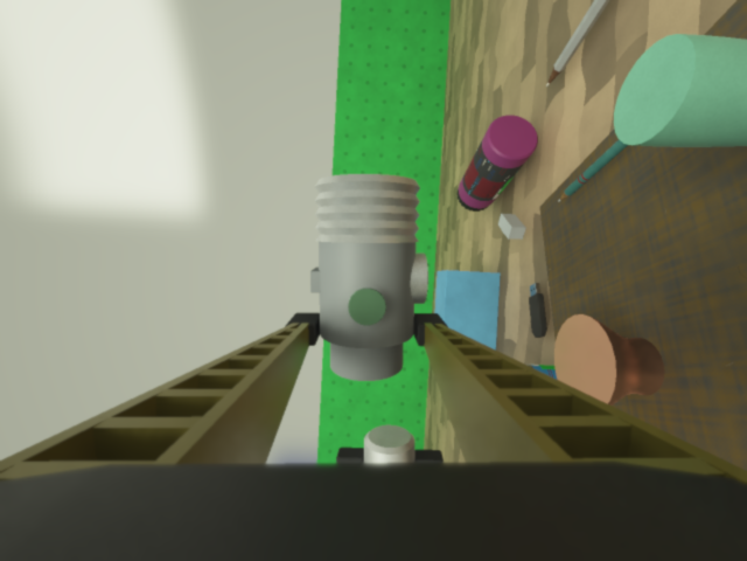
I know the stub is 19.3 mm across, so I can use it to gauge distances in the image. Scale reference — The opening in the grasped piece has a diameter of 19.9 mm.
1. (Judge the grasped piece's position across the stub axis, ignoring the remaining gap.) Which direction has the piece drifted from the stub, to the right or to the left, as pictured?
It has drifted to the left.
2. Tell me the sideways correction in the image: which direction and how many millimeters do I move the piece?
Right, 8.5 mm
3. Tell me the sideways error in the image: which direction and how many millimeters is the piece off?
Left, 8.5 mm
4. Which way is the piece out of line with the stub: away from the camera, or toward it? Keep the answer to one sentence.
It is out of line away from the camera.
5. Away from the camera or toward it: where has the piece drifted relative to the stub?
Away from it
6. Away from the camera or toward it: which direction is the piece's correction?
Toward the camera.
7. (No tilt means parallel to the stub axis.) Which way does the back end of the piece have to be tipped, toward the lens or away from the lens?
Away from the lens
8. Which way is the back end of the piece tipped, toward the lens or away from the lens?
Toward the lens
